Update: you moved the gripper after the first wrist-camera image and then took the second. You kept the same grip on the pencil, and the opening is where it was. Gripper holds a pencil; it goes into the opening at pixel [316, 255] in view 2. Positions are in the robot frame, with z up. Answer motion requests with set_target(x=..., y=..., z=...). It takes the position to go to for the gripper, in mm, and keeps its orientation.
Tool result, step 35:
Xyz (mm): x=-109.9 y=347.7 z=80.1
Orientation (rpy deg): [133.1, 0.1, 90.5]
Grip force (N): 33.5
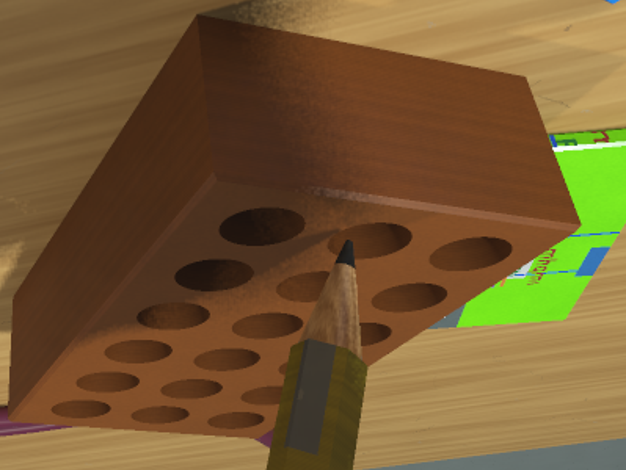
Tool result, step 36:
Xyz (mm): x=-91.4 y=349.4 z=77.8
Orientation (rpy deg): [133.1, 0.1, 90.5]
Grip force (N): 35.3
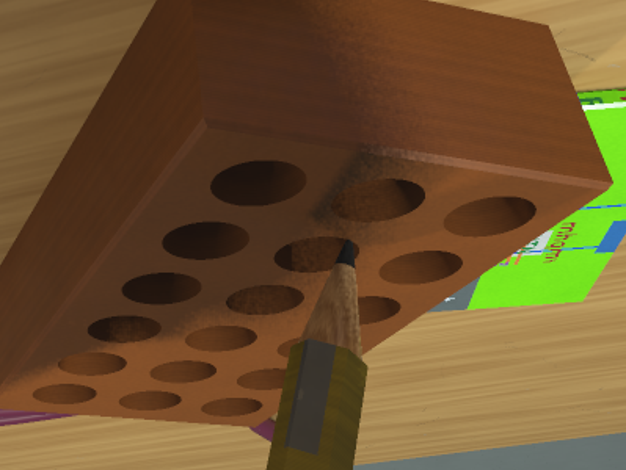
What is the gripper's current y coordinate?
349.4 mm
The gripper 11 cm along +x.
set_target(x=18.6, y=349.4, z=77.8)
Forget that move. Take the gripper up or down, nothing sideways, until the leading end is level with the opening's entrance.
set_target(x=-91.4, y=349.4, z=77.5)
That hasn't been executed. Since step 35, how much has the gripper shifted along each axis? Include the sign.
x=18.5 y=1.7 z=-2.3
